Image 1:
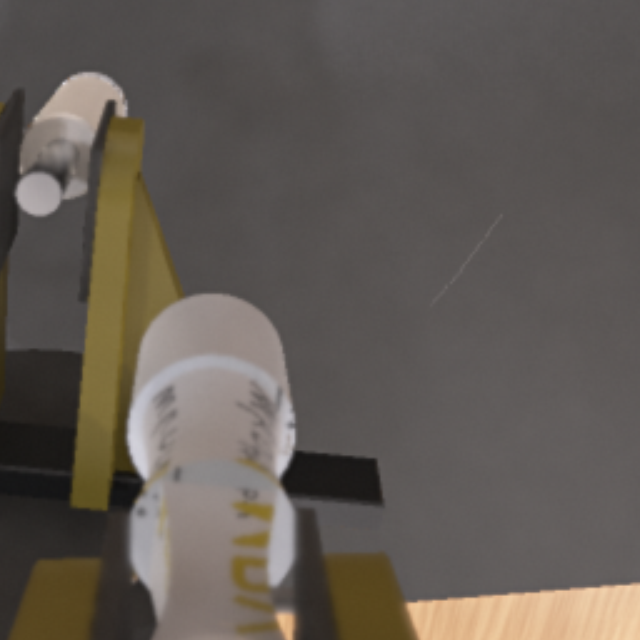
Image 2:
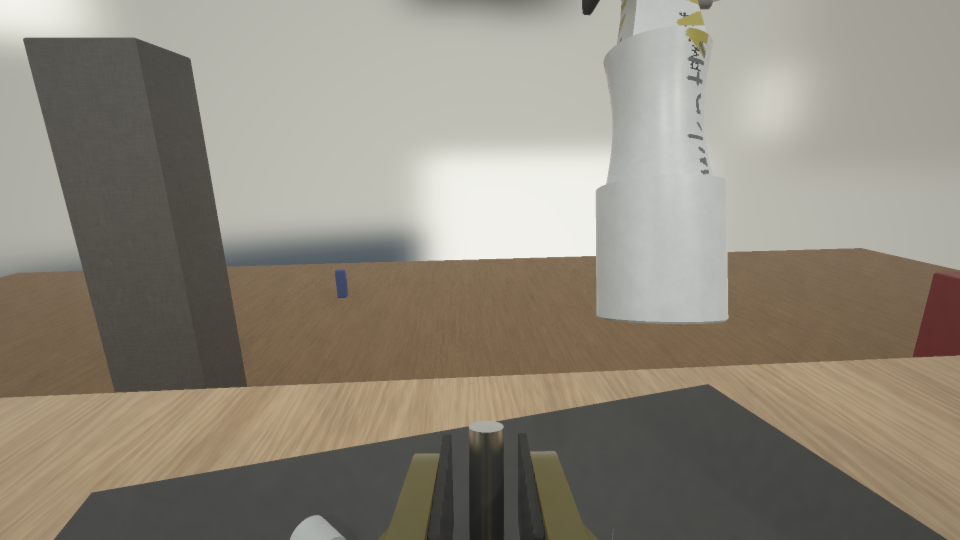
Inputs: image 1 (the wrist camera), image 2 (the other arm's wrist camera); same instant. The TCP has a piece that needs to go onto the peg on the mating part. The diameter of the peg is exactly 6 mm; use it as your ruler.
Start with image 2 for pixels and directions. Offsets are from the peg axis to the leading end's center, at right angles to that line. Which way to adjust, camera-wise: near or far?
Far.
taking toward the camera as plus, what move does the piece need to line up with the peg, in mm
-8 mm
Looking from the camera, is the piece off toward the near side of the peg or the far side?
Near side
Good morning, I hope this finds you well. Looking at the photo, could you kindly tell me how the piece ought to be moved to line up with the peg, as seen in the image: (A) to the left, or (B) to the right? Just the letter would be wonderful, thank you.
A
